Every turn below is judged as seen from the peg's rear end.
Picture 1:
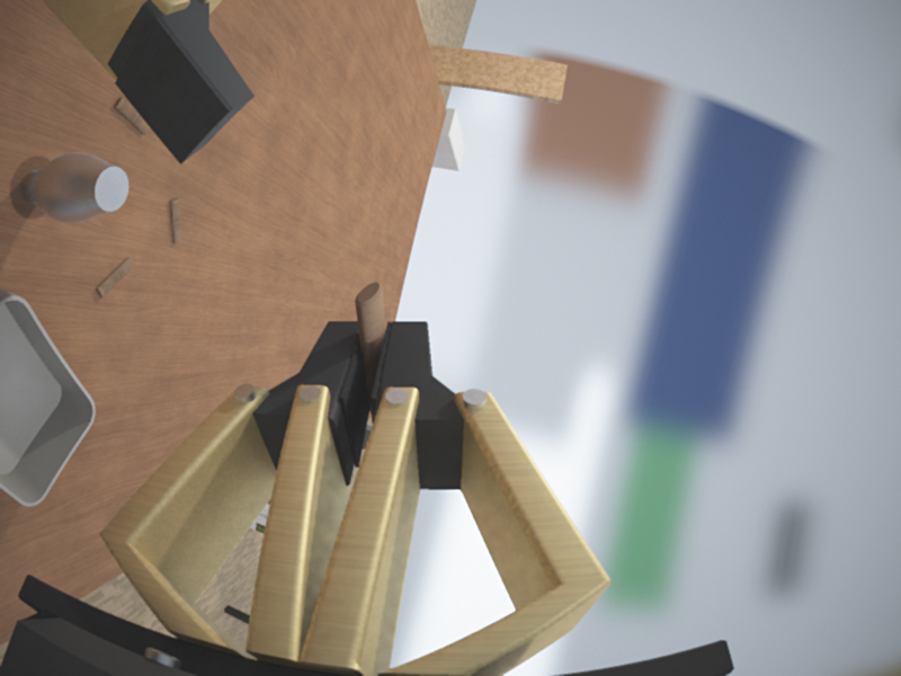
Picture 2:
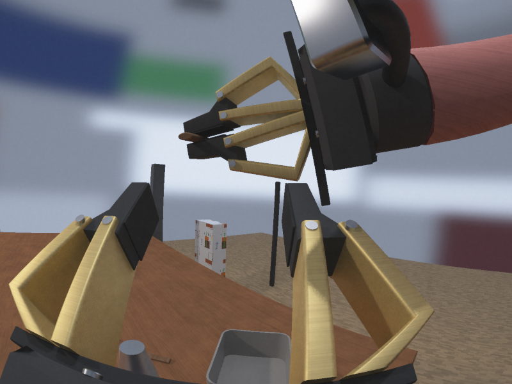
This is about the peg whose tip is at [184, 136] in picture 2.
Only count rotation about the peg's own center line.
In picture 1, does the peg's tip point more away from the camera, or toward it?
toward

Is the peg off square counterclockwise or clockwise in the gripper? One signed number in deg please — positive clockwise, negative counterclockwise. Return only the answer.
-13

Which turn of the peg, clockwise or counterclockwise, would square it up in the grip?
clockwise
